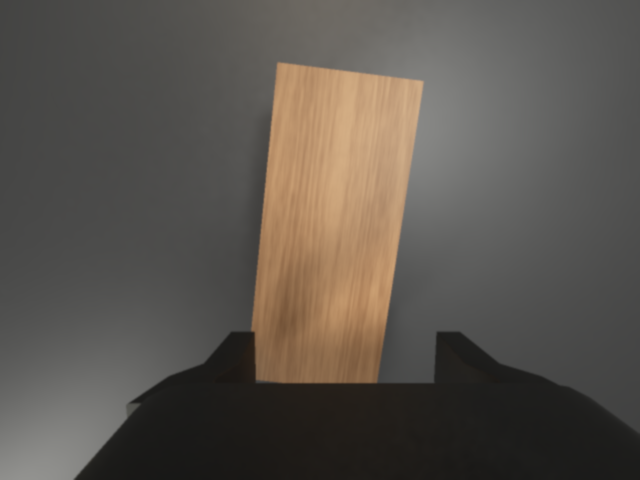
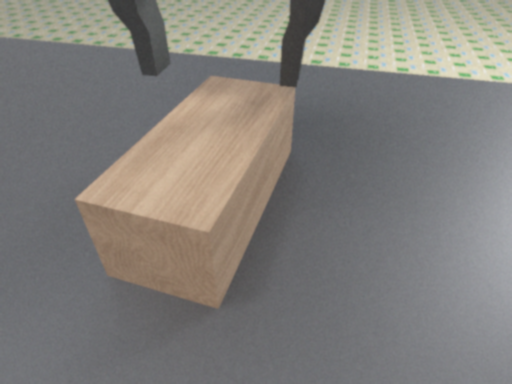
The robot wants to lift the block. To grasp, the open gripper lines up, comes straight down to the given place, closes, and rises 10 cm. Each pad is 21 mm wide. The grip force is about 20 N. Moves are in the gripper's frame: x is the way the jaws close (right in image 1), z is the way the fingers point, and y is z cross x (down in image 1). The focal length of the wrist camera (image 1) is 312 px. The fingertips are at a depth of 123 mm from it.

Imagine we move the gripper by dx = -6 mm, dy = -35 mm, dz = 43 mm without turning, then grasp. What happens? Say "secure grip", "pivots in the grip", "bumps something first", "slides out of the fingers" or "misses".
secure grip

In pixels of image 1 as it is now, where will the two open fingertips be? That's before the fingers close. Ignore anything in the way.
(258, 251) and (395, 252)

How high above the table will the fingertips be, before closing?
16 mm

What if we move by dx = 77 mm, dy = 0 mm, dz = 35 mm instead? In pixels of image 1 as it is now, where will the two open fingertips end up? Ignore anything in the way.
(421, 322) and (561, 322)

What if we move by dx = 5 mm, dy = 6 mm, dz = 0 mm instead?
(269, 370) and (447, 370)

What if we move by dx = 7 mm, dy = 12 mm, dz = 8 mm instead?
(276, 374) and (442, 374)
